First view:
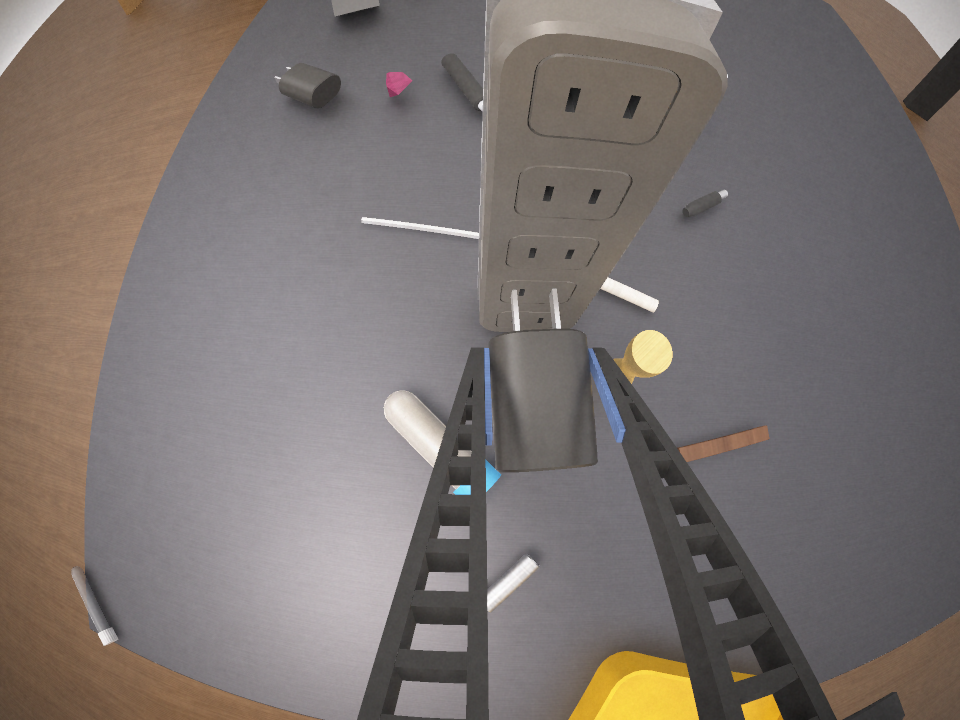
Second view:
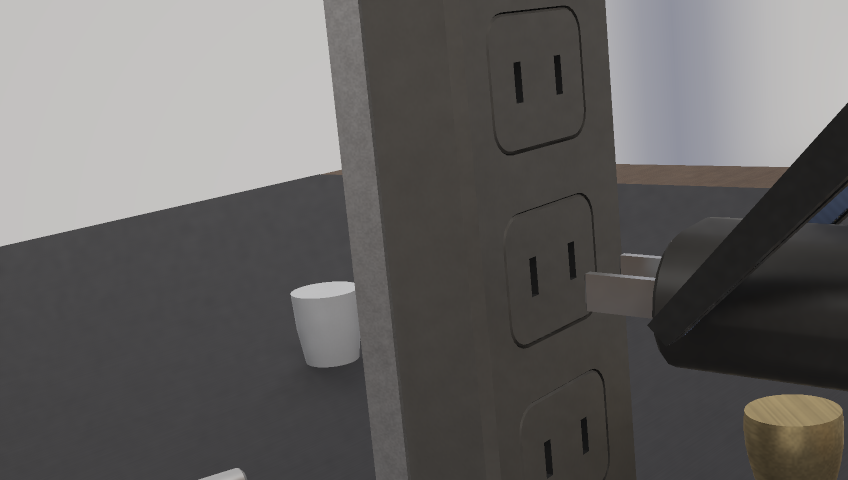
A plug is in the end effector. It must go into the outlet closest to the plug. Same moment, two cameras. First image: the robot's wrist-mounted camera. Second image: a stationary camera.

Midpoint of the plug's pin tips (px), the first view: (533, 291)
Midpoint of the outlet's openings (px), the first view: (551, 253)
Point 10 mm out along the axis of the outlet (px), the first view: (553, 280)
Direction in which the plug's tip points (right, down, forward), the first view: [-0.05, -0.98, 0.21]
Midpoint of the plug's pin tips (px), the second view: (604, 281)
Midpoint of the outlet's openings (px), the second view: (553, 268)
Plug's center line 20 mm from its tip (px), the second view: (718, 292)
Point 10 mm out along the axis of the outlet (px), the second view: (602, 271)
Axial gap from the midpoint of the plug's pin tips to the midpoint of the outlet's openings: 14.3 mm
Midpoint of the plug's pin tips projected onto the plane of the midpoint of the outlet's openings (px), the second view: (532, 275)
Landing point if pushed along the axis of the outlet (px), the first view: (531, 252)
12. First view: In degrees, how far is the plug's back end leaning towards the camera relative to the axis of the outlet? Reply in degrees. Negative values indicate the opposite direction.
-3
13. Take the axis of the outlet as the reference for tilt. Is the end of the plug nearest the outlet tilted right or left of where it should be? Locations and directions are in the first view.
left
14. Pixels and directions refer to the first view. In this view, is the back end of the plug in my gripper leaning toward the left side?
No
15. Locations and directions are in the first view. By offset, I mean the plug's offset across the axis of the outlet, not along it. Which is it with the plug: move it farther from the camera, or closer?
Move it farther from the camera, 1.4 mm.
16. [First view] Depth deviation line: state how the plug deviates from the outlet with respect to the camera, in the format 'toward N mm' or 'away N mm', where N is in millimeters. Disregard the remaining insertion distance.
toward 1.4 mm
